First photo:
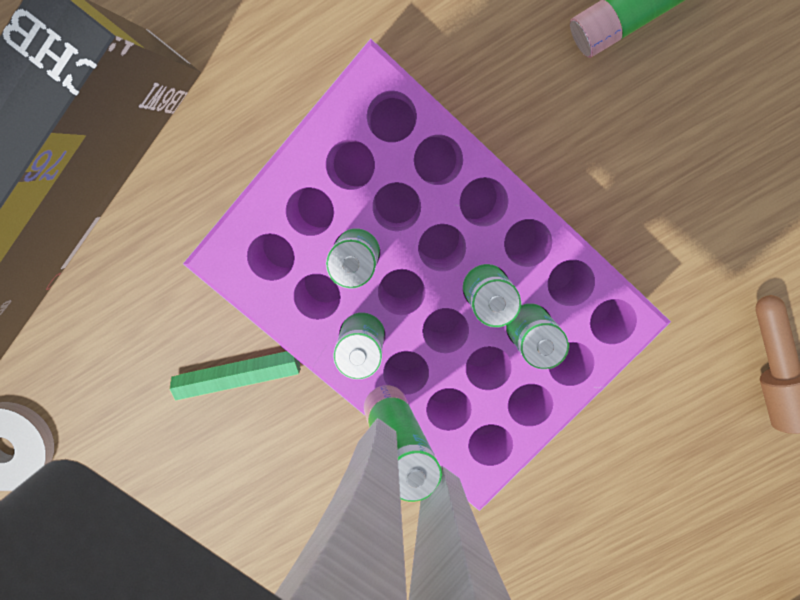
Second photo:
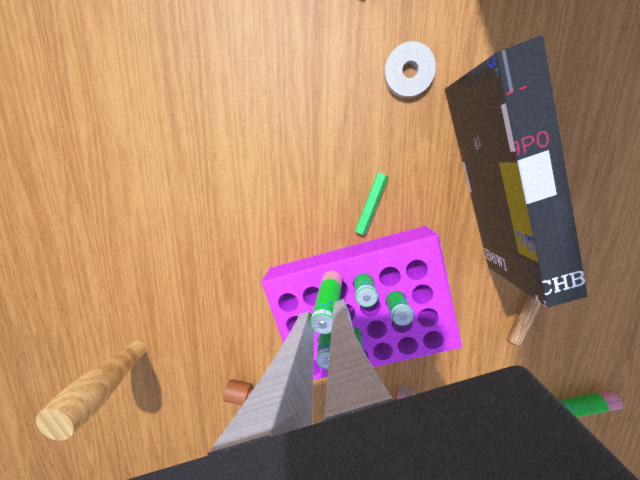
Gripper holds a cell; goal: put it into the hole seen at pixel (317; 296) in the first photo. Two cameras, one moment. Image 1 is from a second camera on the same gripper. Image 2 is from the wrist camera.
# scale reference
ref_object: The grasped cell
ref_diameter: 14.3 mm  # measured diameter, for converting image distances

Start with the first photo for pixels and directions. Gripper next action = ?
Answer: Swing the cell's tail end 10 degrees to the left and 3 degrees away from the viewer, pivoting on its leading end. Shift the cell 30.2 mm to the left and 28.7 mm toward the viewer. Then guide it straight in.
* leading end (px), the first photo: (385, 405)
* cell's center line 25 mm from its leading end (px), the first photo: (398, 436)
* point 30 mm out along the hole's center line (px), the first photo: (303, 318)
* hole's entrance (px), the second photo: (389, 276)
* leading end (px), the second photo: (332, 279)
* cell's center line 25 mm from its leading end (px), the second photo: (328, 299)
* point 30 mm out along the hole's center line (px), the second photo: (398, 294)
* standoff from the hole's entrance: 6.1 mm
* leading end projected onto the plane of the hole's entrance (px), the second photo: (332, 276)
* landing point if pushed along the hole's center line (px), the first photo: (385, 398)
